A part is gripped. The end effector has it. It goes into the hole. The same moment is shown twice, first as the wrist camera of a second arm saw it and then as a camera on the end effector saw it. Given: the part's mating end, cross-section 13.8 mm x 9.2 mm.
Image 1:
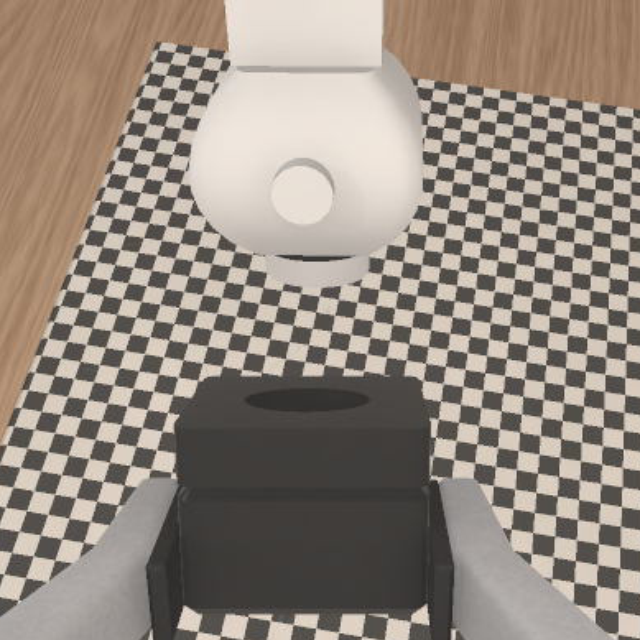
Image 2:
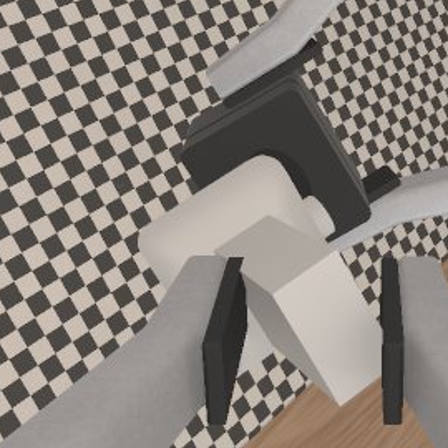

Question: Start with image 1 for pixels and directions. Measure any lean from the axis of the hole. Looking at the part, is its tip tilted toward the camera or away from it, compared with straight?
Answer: away

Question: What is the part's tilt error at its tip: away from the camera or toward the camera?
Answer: The tip is off by 21° away from the camera.

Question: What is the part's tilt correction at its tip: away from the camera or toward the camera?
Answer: The tip needs 21° toward the camera.

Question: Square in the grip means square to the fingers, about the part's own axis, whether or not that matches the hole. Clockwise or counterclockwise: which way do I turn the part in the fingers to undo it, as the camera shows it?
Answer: clockwise

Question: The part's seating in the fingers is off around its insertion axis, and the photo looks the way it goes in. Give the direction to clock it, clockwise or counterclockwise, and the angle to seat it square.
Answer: clockwise, 30°

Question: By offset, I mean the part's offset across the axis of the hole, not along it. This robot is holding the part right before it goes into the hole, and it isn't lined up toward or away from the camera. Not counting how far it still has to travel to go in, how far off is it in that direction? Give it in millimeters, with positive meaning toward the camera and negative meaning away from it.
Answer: -11.4 mm

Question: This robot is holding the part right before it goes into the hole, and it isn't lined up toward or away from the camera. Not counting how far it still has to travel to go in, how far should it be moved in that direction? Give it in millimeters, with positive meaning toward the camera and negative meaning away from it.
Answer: +11.4 mm

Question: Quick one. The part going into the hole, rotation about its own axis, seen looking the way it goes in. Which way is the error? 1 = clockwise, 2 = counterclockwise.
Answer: 1

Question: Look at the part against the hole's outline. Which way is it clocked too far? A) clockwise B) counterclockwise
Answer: A

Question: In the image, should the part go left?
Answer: Yes
